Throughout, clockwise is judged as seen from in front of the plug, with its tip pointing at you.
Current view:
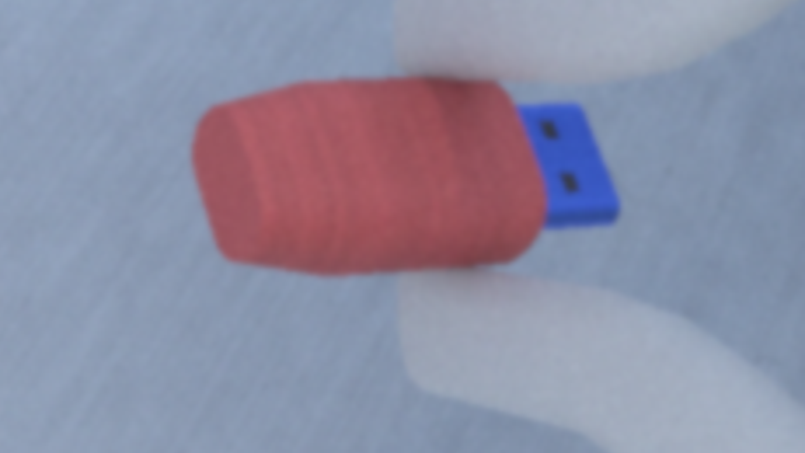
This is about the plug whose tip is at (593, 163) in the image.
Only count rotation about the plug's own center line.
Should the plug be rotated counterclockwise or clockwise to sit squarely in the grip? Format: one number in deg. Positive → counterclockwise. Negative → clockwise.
31
